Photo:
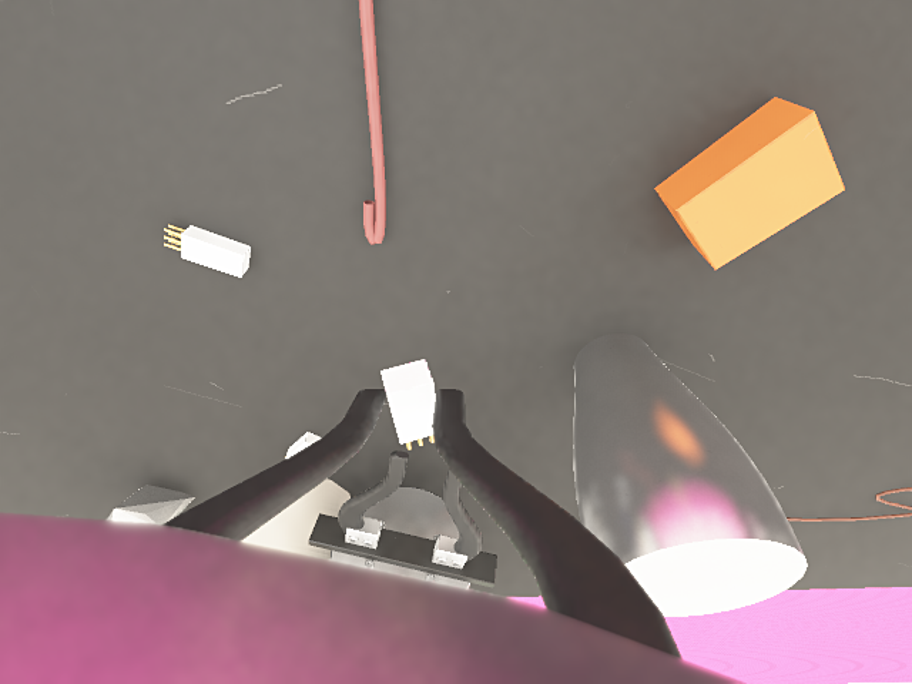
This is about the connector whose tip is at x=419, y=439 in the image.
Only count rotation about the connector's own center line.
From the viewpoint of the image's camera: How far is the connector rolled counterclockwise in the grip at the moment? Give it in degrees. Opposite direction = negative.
18

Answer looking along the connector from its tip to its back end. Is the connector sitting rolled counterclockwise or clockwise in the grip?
Clockwise

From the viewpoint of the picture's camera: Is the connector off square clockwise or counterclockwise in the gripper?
Counterclockwise
